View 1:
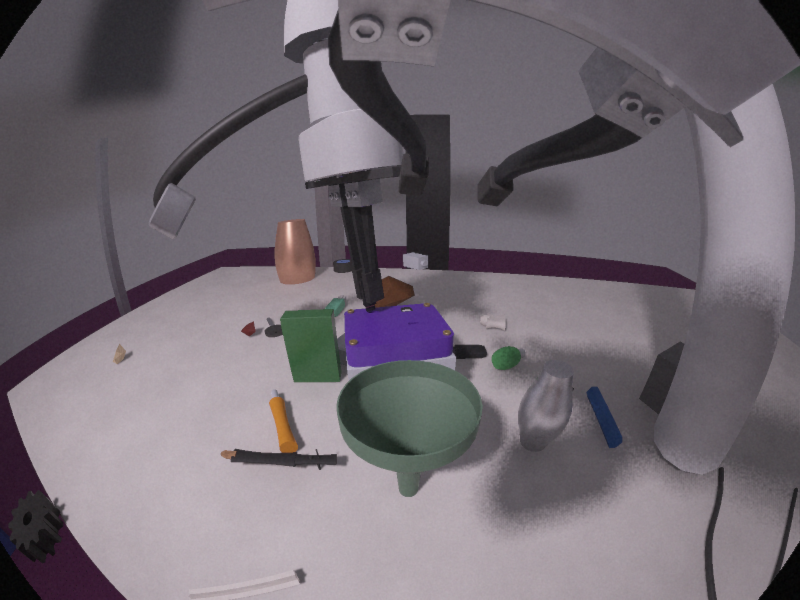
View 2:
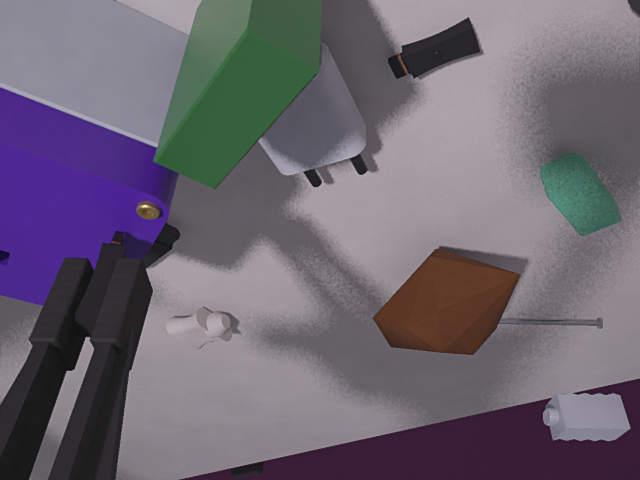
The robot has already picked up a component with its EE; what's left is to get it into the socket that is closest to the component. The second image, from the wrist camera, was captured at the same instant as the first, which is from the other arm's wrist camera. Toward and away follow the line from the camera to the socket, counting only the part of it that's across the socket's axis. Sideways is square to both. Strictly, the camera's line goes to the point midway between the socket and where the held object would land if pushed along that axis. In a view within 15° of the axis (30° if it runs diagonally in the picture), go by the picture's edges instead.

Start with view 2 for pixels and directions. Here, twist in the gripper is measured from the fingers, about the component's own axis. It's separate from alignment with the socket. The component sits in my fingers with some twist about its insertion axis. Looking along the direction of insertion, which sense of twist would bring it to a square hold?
Counterclockwise

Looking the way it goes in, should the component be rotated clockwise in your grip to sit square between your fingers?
No

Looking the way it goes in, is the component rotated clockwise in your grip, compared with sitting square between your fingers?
Yes

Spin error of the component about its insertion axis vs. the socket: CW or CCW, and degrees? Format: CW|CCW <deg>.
CCW 14

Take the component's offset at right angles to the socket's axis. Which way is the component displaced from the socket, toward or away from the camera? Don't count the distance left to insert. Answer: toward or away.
toward

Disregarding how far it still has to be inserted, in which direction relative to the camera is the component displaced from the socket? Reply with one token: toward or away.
toward

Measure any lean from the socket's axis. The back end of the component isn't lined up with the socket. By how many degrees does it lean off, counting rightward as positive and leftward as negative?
-2°

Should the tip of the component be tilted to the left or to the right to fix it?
The tip should be tilted to the left.

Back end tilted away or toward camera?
toward

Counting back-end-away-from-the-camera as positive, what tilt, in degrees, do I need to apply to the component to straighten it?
7 degrees
